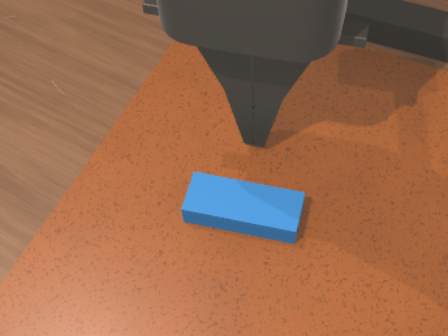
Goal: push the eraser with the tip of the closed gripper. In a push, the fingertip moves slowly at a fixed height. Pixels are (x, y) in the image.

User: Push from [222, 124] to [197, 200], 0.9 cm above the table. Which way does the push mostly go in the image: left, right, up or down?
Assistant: down

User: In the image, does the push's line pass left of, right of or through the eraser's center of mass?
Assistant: Left of it

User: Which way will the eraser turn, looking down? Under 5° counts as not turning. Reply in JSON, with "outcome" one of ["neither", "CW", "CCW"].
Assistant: {"outcome": "CCW"}
